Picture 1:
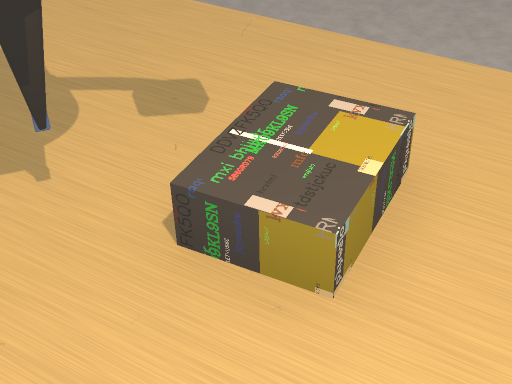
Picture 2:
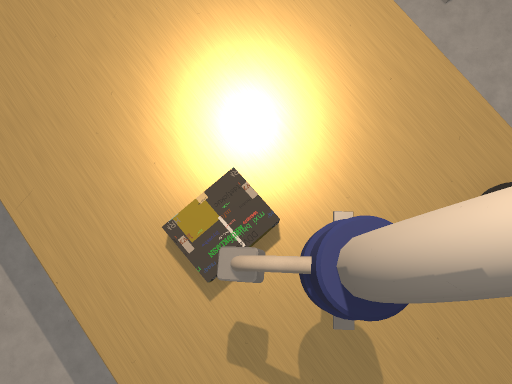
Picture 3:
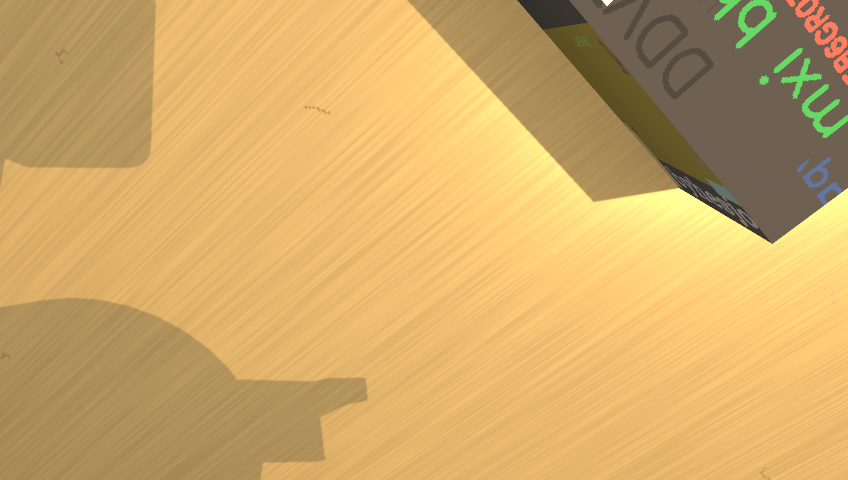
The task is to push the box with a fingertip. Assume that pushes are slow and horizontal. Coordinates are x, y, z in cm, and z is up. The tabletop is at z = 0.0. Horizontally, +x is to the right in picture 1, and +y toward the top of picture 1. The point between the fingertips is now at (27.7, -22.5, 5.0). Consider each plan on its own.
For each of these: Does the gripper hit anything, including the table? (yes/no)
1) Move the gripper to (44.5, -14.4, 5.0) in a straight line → no
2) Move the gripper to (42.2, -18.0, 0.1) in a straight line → yes
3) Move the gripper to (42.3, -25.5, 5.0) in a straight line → no
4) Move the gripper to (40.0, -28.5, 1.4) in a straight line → yes
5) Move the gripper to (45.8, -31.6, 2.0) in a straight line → yes
